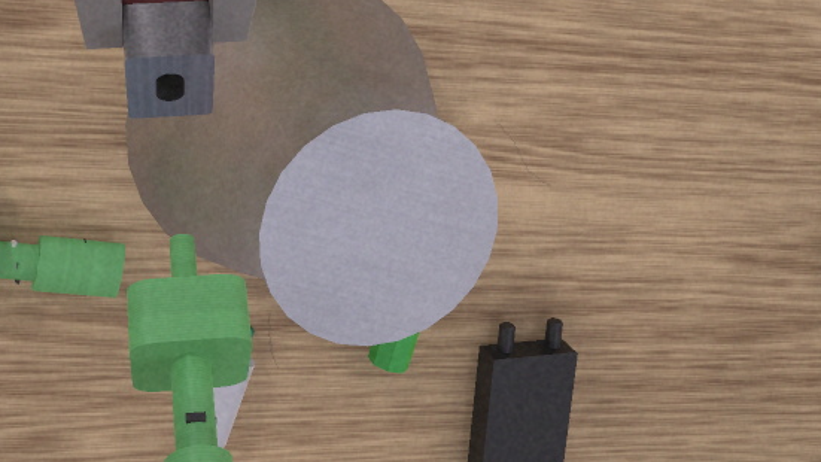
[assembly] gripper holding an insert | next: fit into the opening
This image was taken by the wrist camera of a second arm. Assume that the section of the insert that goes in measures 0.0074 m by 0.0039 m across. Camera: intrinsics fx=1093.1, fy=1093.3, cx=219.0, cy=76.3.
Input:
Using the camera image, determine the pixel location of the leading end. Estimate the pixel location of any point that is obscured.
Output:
(181, 243)

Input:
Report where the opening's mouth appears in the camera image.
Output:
(170, 87)

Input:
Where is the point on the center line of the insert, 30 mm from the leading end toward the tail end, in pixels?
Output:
(195, 434)

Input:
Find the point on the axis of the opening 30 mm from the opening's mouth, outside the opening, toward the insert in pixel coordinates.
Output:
(181, 246)

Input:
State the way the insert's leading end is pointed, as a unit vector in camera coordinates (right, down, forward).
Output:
[-0.09, -0.82, 0.56]

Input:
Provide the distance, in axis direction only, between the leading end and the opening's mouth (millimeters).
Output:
28 mm

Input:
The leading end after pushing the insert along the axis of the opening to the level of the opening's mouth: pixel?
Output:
(170, 94)

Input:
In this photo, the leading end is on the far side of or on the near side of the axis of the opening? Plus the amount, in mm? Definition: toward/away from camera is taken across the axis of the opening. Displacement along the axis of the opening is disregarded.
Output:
Far side, 2 mm

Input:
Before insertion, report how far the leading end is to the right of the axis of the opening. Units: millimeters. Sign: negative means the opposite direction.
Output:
0
